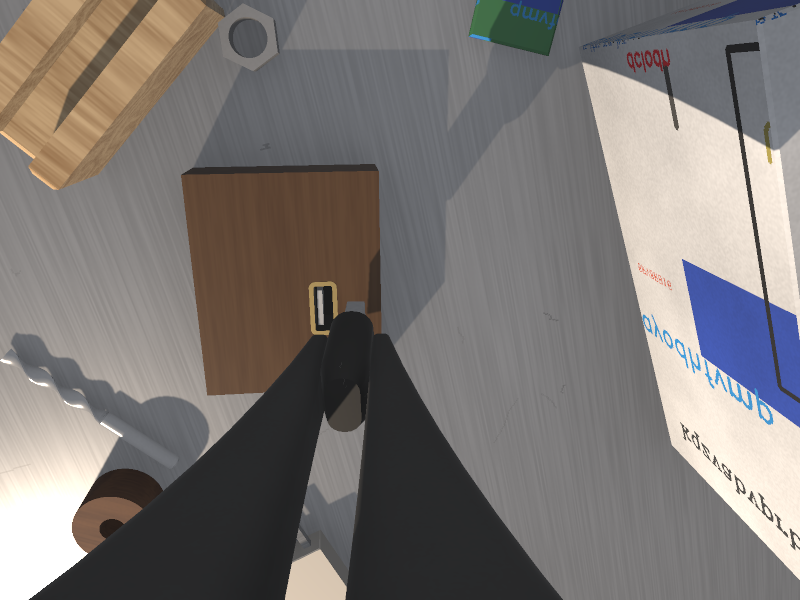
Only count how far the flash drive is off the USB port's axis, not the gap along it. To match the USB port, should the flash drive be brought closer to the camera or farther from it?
Closer
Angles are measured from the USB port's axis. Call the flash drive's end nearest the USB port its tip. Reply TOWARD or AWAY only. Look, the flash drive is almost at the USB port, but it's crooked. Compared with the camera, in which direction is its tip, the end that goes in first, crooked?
TOWARD
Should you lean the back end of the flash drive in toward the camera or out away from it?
toward
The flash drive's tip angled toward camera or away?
toward
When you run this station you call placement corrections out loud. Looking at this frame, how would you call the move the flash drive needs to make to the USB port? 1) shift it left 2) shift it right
1
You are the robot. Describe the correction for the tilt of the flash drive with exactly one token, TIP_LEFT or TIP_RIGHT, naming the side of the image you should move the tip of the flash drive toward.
TIP_LEFT
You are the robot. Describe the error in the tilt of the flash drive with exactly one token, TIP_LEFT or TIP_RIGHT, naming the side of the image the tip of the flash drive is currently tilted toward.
TIP_RIGHT
